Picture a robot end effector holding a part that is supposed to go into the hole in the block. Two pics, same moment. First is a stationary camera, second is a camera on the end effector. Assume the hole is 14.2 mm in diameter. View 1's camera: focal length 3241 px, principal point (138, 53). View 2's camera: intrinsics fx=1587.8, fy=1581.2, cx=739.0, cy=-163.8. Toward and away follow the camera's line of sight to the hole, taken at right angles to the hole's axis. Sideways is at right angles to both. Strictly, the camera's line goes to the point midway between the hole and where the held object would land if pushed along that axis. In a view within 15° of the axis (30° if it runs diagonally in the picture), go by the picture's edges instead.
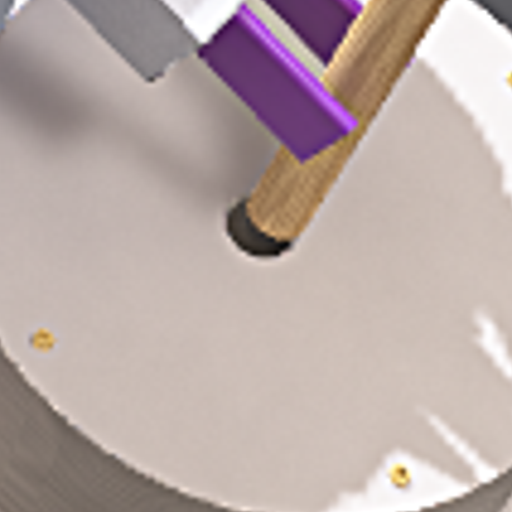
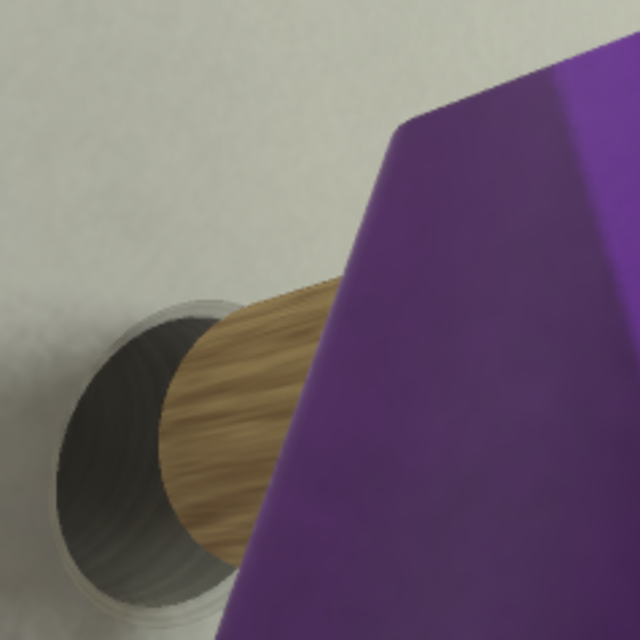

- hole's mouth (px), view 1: (261, 225)
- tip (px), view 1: (274, 218)
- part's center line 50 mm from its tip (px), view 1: (372, 58)
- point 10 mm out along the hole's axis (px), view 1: (273, 200)
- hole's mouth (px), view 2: (193, 459)
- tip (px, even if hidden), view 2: (269, 433)
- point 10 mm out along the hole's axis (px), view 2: (319, 473)
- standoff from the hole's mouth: 0.5 cm
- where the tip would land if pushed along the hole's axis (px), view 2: (211, 428)
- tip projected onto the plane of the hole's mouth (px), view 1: (268, 230)
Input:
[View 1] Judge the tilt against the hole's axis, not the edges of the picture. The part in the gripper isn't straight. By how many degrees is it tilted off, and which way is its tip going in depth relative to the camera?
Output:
13.1°, tip toward the camera
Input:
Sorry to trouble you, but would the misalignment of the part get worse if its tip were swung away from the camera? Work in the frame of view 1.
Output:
No
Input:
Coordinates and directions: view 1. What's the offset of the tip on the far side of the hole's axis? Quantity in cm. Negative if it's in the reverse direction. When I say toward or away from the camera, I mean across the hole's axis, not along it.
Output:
0.0
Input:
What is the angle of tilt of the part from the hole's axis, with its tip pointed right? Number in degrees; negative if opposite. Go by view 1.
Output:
-4.5
